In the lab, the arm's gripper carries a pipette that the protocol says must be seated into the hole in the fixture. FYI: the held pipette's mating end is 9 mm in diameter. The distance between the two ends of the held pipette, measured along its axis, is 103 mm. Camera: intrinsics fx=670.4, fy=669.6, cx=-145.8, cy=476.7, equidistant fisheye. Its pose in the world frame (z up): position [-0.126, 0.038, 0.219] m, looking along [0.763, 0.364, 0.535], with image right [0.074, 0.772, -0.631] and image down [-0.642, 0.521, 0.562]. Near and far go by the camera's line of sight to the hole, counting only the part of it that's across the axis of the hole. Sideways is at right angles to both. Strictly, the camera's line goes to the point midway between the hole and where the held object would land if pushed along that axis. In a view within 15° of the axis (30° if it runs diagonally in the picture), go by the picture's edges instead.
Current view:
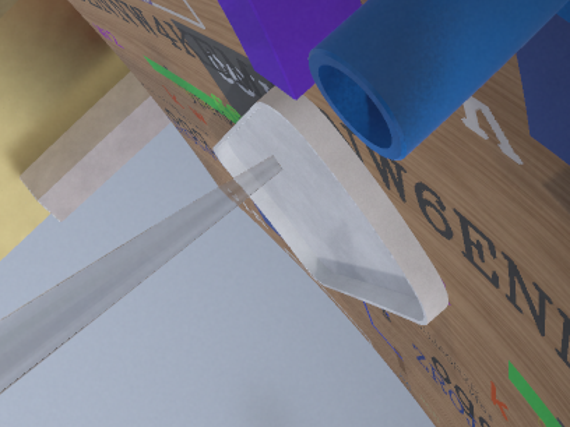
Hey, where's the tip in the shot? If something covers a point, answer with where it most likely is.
(277, 162)
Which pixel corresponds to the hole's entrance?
(354, 106)
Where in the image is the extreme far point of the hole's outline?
(343, 116)
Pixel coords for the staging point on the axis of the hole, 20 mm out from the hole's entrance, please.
(230, 216)
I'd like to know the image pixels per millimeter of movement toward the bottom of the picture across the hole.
9.6
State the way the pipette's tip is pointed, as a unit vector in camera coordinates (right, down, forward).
[0.57, -0.38, -0.73]
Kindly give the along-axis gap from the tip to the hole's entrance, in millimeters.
11.9
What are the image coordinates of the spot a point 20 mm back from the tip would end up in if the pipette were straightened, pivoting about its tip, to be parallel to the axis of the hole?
(145, 277)
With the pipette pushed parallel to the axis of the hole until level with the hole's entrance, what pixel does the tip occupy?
(350, 97)
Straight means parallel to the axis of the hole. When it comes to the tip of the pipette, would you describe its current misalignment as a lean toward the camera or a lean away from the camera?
Toward
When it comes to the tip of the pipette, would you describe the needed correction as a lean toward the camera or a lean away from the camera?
Away
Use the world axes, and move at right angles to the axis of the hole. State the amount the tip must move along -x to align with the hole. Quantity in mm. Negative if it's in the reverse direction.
-0.2
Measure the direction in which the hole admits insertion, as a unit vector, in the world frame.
[0.00, 0.00, -1.00]
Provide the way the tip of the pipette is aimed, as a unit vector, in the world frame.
[-0.27, -0.02, -0.96]
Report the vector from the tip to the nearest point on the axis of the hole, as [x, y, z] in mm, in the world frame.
[0.2, 1.3, 0.0]
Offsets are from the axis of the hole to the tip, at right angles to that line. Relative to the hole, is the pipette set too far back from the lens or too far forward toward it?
Too far forward toward the lens, 0.8 mm.
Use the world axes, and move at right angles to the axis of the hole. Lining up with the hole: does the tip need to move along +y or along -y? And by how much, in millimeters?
1.3 mm +y
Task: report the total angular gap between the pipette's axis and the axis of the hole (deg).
15.5
